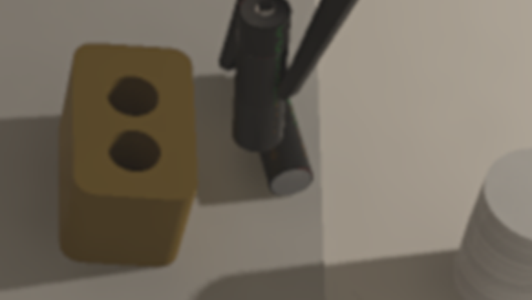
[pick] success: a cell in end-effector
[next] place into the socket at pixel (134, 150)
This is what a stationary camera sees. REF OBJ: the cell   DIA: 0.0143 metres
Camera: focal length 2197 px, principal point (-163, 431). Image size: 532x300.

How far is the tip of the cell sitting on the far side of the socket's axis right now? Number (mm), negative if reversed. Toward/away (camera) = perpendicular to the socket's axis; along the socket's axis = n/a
-7.7
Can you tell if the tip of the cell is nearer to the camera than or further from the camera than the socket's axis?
Nearer
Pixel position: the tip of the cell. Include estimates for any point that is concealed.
(256, 134)
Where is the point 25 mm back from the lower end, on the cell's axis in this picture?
(260, 74)
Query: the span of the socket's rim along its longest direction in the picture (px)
54
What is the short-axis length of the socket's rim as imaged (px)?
41
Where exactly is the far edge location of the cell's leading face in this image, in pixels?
(261, 115)
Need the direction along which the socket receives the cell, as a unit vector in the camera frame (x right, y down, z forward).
[-0.04, 0.52, 0.85]
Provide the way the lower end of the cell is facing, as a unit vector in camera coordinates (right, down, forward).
[0.12, 0.55, 0.83]
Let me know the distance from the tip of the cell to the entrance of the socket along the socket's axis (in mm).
30.0
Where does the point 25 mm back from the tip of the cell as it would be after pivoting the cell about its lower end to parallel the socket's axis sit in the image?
(275, 76)
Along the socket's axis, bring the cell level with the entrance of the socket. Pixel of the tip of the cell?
(236, 198)
